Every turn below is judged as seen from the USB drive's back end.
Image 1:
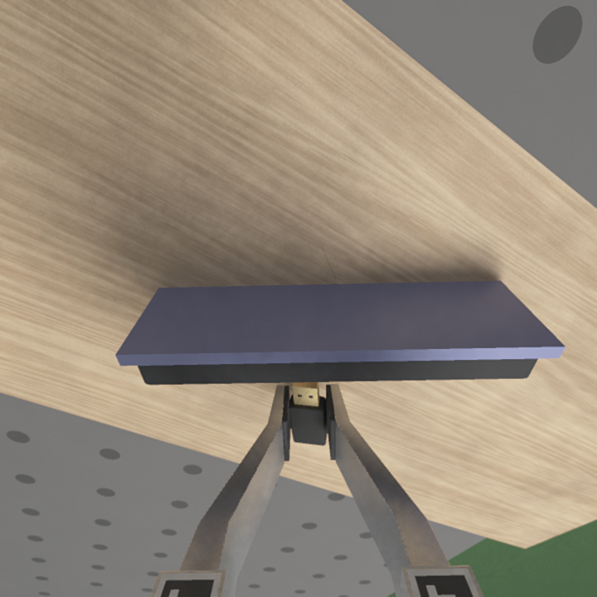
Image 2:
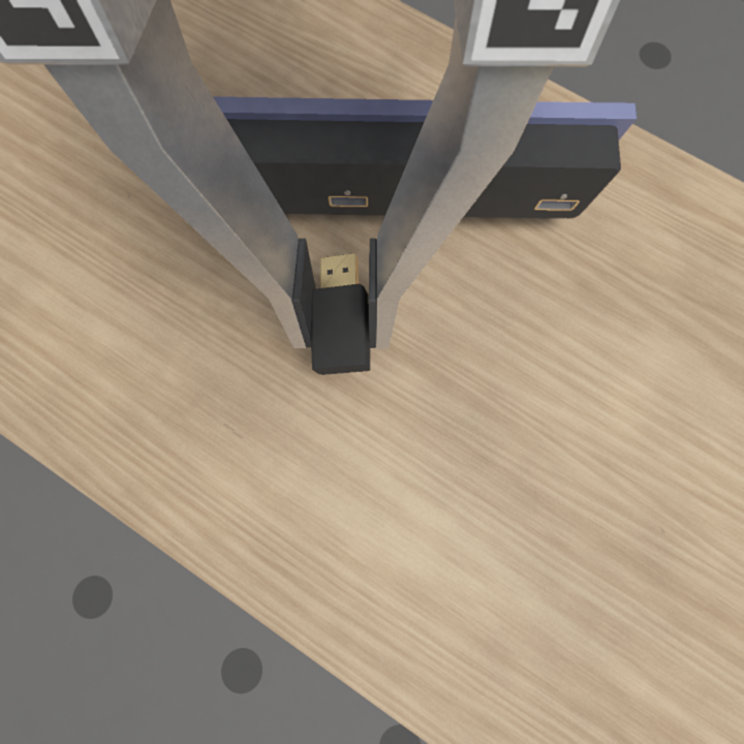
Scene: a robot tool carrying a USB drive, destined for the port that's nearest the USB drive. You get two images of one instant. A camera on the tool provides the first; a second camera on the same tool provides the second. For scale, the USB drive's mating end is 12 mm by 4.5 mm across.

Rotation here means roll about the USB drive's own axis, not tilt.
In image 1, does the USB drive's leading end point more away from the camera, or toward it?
Toward
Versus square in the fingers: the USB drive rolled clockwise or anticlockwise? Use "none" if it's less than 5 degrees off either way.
Anticlockwise
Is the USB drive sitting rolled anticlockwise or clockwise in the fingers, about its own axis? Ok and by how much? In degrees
11.2 degrees anticlockwise
